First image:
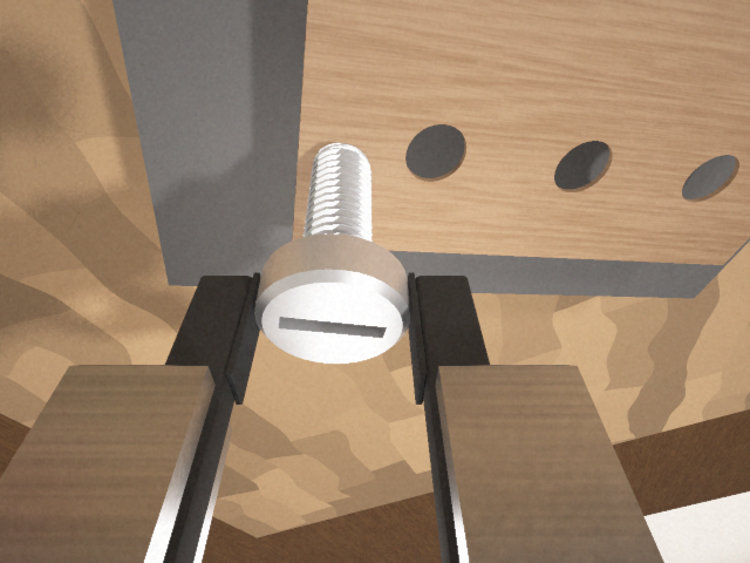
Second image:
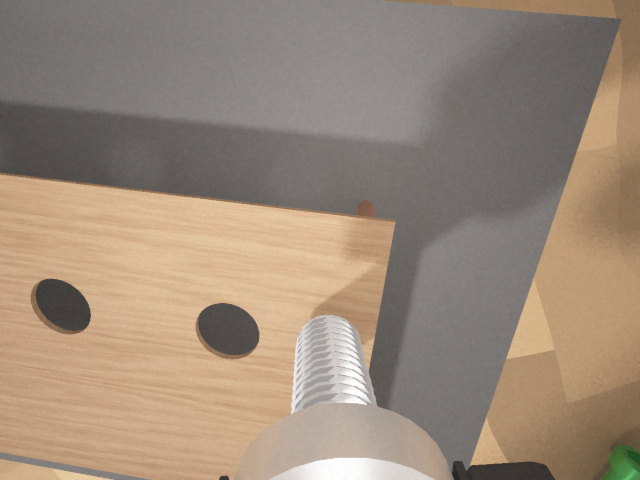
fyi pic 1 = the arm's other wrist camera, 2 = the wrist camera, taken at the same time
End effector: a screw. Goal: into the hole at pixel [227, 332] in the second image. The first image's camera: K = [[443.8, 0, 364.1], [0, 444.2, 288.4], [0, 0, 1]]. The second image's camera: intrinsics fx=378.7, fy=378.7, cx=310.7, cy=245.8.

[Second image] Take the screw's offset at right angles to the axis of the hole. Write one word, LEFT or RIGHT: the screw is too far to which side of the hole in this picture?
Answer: RIGHT
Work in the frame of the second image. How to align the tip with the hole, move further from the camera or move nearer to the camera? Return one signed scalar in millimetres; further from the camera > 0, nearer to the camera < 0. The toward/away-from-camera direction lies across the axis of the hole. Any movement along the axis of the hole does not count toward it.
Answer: 10.2
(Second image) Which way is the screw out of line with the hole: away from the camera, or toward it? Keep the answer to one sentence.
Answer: It is out of line toward the camera.
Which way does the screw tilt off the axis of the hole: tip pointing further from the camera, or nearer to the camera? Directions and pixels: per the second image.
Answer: Further
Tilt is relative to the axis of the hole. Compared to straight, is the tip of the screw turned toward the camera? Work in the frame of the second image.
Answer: No
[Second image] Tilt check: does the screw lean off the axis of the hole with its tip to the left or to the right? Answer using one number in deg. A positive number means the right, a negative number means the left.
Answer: -5
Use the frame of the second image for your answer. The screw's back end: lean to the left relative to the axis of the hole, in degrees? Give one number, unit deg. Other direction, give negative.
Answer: -5
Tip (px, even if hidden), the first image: [341, 167]
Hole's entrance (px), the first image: [436, 154]
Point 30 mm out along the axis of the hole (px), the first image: [467, 217]
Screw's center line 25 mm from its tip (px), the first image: [338, 231]
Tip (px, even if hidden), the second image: [327, 342]
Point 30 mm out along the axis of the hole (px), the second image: [176, 420]
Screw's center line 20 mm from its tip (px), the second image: [332, 394]
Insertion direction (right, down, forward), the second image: [0.12, -0.36, 0.93]
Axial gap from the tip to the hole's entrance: 4.0 mm
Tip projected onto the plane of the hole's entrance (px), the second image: [329, 333]
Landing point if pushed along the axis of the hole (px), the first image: [340, 159]
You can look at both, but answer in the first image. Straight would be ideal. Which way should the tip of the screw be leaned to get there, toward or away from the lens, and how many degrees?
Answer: Away from the lens, 2°
